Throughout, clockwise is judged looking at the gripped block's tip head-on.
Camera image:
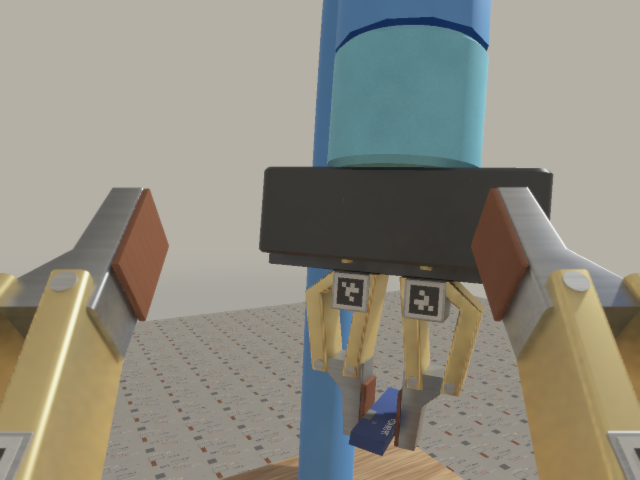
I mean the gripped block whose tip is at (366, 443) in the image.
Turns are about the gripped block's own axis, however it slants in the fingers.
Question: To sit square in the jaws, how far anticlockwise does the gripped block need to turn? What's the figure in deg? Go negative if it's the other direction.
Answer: 6
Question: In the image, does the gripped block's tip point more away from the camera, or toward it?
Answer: toward
